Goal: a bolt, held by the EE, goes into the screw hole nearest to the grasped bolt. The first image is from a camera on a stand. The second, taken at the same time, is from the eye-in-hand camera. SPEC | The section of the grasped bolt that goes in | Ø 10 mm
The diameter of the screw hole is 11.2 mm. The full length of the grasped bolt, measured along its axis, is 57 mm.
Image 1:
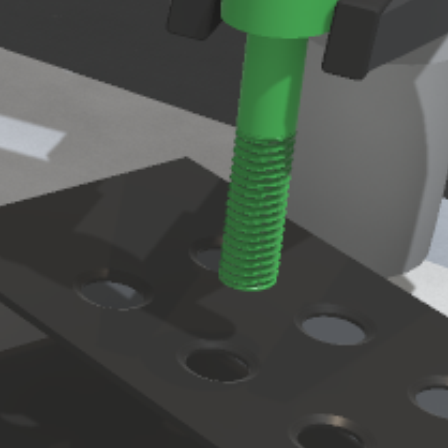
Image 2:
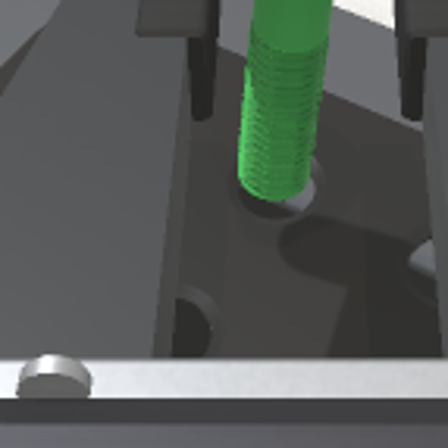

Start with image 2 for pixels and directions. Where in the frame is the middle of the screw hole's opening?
[276, 183]

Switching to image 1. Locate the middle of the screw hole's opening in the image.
[218, 360]

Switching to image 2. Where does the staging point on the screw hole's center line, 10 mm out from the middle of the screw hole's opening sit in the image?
[275, 136]

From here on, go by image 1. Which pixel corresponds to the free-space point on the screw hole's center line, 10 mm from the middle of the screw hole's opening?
[229, 309]

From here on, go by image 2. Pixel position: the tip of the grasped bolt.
[273, 173]

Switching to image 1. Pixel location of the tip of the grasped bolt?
[247, 279]

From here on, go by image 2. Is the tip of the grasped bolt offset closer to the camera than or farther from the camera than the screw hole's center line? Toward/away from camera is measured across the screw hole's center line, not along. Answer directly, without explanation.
Closer

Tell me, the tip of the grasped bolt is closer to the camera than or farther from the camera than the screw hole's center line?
Closer

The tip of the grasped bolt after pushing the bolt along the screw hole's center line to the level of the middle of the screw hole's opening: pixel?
[274, 230]

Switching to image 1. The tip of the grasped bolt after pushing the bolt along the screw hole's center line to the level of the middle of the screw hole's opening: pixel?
[233, 340]

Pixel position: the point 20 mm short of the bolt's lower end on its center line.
[260, 170]

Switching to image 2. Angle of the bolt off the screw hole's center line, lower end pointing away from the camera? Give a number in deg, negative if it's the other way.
0
